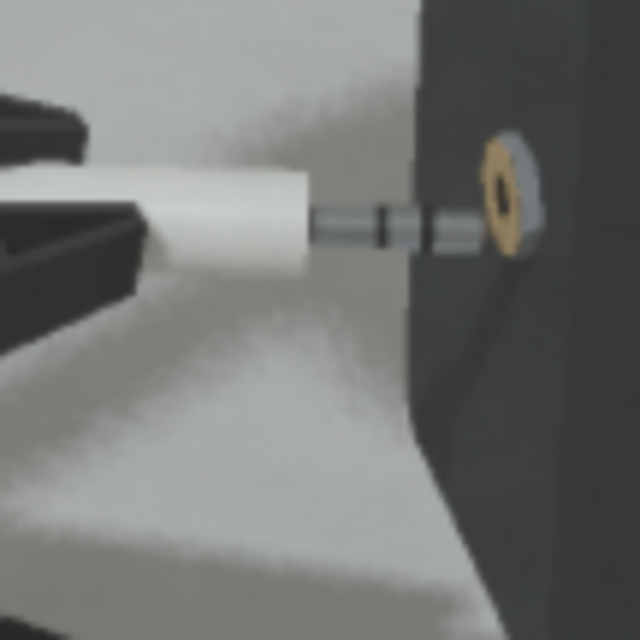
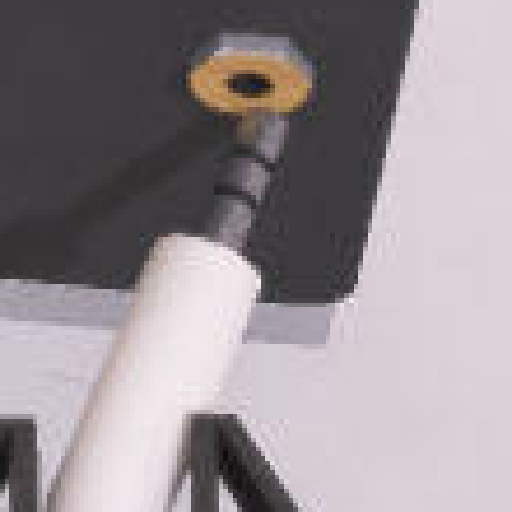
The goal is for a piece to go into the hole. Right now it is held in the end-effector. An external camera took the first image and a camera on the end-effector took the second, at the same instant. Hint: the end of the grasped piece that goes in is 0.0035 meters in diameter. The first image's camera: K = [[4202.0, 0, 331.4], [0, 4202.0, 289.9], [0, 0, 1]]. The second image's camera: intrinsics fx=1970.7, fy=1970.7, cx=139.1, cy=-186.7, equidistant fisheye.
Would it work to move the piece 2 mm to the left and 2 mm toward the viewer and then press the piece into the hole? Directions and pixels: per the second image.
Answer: No. Swing the piece's back end 15.1° to the right, pivoting on its leading end. Then make that move, and slide it straight in.
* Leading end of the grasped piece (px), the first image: (487, 229)
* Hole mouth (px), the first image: (501, 197)
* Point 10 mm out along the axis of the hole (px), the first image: (377, 213)
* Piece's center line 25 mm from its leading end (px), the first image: (164, 221)
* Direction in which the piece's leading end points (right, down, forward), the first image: [1.00, 0.03, 0.02]
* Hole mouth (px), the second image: (249, 84)
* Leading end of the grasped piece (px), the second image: (268, 115)
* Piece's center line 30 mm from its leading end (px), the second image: (129, 455)
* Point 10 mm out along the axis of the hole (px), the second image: (240, 198)
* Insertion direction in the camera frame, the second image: [0.10, -0.77, 0.63]
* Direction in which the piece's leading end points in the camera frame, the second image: [0.35, -0.72, 0.60]
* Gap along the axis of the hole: 2 mm
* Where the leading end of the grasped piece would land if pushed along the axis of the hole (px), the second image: (269, 98)
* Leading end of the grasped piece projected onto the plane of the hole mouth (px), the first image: (507, 227)
